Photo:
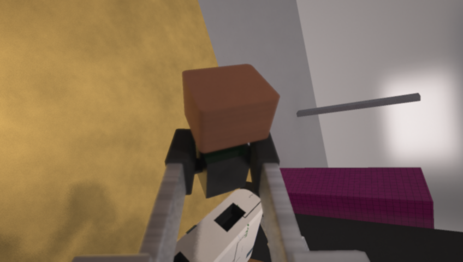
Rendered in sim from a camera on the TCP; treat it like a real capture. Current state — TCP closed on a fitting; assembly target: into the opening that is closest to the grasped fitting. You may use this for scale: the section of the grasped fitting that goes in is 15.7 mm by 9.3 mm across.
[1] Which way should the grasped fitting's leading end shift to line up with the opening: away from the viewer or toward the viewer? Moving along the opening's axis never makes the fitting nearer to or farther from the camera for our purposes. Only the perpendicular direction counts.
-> Toward
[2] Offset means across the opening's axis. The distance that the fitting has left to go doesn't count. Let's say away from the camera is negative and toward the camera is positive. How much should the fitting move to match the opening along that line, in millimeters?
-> +8 mm
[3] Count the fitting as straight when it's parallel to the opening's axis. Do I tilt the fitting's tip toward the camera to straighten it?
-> Yes.
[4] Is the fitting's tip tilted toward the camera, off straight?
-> No.
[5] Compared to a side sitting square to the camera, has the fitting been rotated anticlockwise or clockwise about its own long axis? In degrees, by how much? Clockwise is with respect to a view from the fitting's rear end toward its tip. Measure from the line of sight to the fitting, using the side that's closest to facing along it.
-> Anticlockwise, 25°
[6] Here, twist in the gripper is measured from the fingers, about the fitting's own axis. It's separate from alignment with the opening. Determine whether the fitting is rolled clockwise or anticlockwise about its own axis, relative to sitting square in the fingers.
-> Anticlockwise
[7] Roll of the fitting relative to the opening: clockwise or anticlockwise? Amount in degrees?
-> Clockwise, 26°
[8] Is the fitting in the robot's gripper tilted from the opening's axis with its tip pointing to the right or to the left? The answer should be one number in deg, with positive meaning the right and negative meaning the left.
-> -1
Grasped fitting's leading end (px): (218,187)
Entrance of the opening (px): (230,216)
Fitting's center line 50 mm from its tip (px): (226,116)
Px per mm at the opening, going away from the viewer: 1.6
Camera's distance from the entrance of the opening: 12.8 cm
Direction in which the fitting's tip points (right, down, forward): [-0.09, 0.72, 0.69]
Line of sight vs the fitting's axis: 32°
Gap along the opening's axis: 12 mm
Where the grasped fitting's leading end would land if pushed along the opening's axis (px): (217,201)
